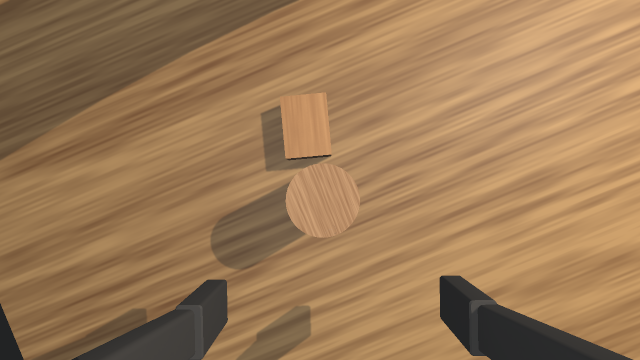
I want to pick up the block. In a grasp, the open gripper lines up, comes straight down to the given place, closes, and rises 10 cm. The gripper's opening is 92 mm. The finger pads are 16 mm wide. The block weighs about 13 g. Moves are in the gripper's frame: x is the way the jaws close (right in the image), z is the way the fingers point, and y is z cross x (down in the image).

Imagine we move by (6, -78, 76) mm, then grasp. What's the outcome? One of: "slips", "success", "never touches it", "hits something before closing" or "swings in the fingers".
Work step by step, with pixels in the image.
Open fingertips: (268, 141) and (403, 138)
Their height above the table: 7 mm
Way in: clear.
The fingers overlap it by 12 mm from their tips.
Width at the pads: 31 mm
Once gripped, the pads press on it head-on.
Weight: about 13 g
Center of mass: (306, 127), 8 mm horizontally from the middle of where it's gripped
The pads can hold that.
Answer: success
